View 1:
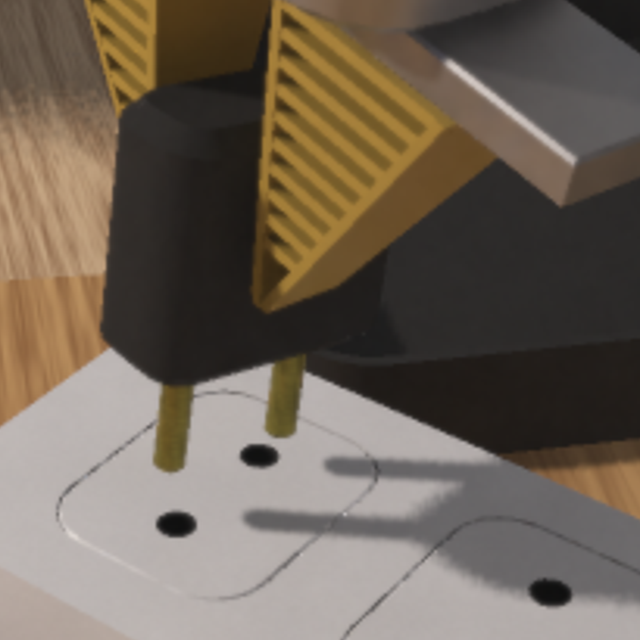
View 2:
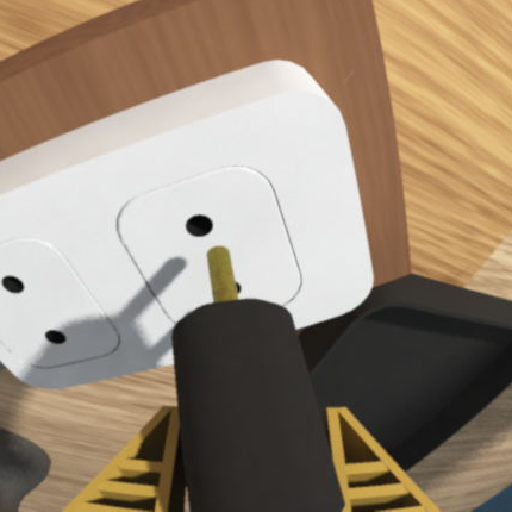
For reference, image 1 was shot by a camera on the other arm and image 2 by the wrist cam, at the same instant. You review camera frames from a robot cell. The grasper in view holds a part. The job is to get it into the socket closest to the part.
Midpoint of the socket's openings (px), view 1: [218, 489]
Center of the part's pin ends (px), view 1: [225, 449]
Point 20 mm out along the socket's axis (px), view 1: [222, 372]
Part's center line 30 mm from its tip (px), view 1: [250, 253]
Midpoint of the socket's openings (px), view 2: [214, 259]
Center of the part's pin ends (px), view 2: [219, 283]
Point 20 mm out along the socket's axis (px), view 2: [223, 330]
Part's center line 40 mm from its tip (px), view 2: [253, 476]
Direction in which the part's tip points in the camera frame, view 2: [-0.17, -0.63, 0.76]
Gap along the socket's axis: 6 mm
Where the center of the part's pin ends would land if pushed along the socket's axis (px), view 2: [217, 263]
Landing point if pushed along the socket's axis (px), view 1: [223, 484]
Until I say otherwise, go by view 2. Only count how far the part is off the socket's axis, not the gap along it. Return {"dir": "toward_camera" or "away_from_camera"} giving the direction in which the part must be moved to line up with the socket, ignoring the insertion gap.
{"dir": "toward_camera"}
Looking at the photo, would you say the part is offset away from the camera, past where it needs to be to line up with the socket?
Yes
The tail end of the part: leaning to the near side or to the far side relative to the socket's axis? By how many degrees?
Far side, 8 degrees
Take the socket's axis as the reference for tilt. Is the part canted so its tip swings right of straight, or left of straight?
Left
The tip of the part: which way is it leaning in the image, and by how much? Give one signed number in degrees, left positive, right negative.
2°
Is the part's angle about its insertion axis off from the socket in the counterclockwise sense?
No.
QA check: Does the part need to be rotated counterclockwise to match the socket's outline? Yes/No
Yes
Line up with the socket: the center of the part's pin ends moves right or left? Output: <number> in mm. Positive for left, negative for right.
0
